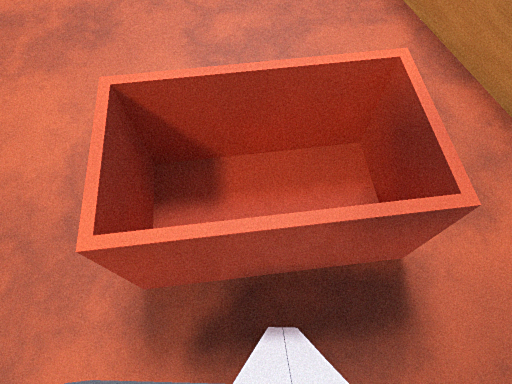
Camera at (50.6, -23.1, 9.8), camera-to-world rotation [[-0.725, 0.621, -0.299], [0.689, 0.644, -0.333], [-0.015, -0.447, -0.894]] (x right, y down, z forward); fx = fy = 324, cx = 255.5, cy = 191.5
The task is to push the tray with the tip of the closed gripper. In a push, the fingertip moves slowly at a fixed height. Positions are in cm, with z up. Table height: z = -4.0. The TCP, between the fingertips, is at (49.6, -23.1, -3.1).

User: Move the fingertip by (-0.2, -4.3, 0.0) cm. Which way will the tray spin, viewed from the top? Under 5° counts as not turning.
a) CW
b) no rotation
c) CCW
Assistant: a
